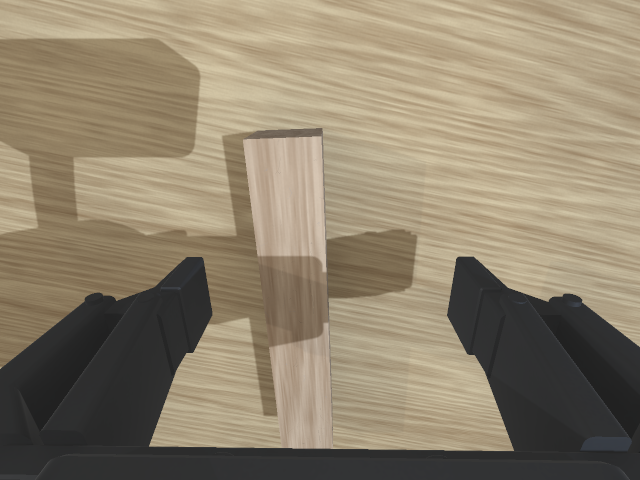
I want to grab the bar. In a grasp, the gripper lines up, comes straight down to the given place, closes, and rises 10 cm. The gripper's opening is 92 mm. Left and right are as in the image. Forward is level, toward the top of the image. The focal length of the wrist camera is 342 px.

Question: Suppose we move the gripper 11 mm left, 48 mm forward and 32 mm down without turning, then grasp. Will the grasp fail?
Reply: No.

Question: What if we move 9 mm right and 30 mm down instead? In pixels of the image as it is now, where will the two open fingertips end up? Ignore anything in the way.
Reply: [248, 253] and [449, 252]

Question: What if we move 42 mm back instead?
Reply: [221, 370] and [435, 372]

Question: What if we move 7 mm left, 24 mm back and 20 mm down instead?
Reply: [214, 308] and [413, 308]
